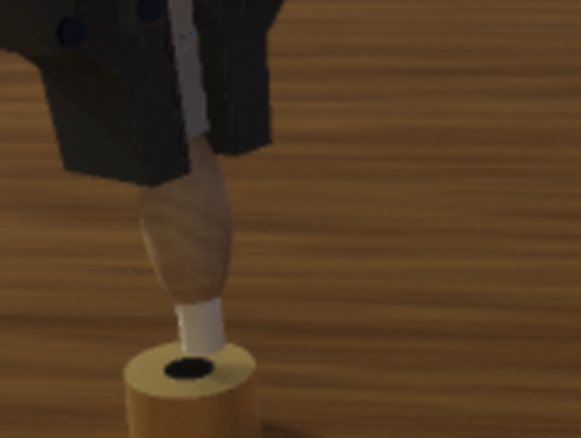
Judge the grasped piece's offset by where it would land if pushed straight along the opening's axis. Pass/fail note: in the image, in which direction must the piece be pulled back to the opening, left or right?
Left
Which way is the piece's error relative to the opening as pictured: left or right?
Right
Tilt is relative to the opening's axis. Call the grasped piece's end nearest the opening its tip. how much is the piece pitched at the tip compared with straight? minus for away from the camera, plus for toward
+7°
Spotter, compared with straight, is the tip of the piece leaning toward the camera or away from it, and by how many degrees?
Toward the camera, 7°
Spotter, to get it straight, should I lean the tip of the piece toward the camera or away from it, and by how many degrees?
Away from the camera, 7°
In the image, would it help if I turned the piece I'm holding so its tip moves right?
No
